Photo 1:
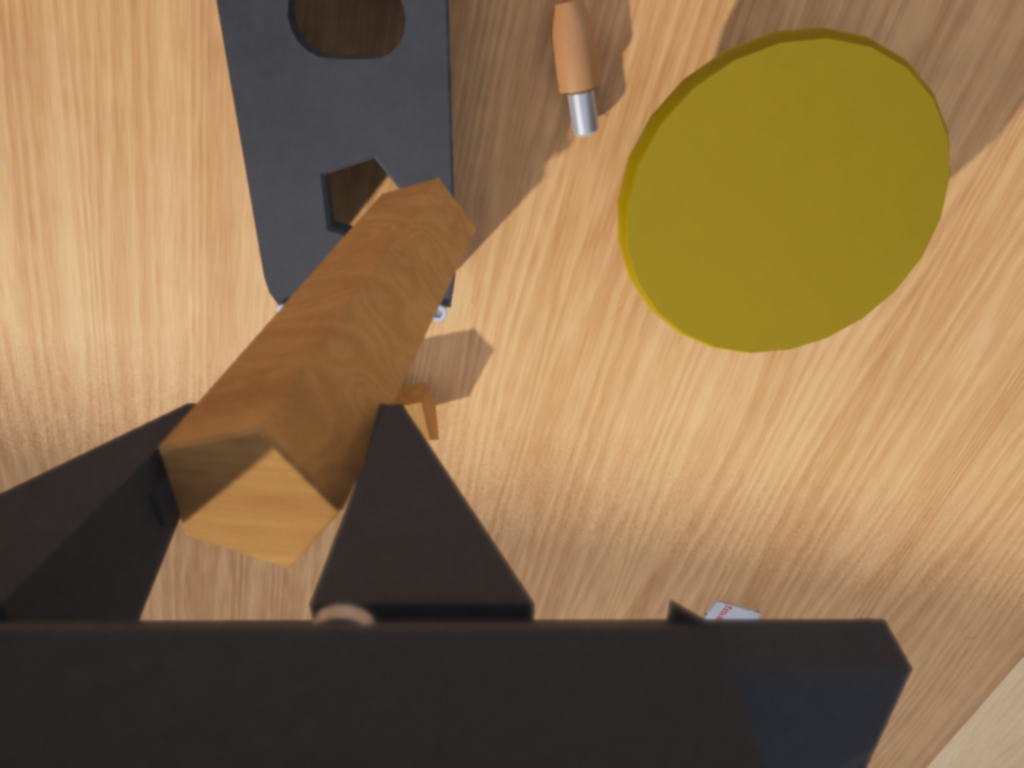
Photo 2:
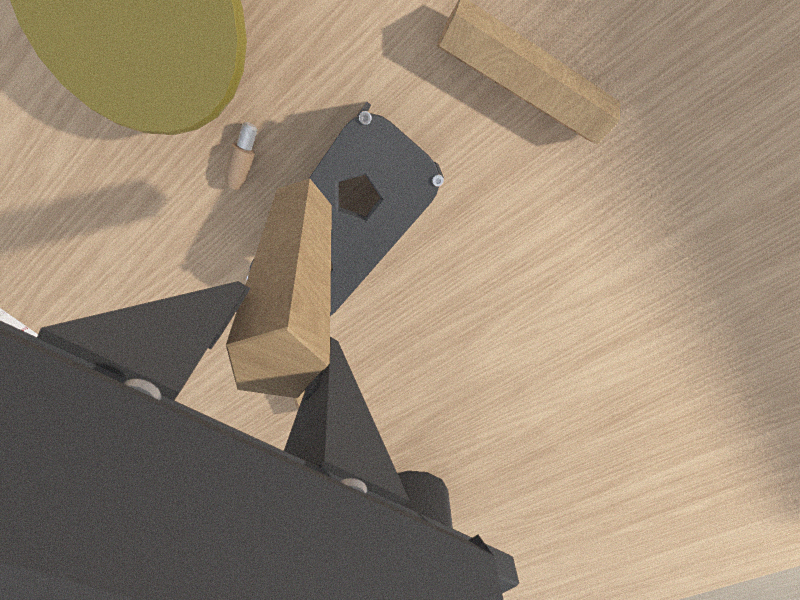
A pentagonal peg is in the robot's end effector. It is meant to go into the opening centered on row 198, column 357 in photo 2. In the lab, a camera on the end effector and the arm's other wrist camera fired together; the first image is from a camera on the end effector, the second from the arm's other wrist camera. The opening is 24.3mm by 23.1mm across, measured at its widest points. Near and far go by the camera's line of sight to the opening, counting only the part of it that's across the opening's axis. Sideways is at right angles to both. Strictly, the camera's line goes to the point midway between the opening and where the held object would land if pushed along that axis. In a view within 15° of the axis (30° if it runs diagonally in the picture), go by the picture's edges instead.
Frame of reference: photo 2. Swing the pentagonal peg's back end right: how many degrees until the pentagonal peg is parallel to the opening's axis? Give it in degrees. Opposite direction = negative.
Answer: -8
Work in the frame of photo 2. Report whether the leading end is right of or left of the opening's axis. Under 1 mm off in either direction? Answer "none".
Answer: left
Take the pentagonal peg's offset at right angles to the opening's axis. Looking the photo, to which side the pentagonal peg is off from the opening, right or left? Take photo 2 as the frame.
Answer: Left
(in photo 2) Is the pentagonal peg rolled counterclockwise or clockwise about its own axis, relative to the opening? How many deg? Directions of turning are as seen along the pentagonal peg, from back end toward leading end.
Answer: 0°
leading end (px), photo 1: (425, 225)
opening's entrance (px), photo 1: (363, 202)
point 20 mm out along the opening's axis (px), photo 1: (351, 225)
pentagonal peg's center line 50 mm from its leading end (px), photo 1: (362, 322)
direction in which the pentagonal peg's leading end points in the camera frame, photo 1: [0.13, -0.53, 0.84]
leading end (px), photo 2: (302, 204)
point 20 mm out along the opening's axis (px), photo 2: (353, 211)
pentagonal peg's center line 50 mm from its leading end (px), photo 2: (293, 262)
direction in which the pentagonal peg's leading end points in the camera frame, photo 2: [-0.14, -0.58, 0.80]
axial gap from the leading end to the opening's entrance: 36.4 mm
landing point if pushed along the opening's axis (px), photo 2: (317, 181)
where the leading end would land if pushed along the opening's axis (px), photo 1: (436, 182)
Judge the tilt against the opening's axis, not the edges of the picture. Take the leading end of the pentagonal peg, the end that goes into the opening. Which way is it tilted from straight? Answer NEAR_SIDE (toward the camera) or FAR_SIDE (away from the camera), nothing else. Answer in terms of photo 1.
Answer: NEAR_SIDE
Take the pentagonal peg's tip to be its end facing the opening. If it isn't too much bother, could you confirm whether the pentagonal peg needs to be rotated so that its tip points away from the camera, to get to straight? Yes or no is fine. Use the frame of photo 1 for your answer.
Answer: Yes
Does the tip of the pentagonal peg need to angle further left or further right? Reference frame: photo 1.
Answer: Further left
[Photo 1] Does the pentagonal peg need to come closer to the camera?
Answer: No.
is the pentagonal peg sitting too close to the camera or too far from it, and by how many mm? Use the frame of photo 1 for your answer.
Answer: too close to the camera, 14.1 mm
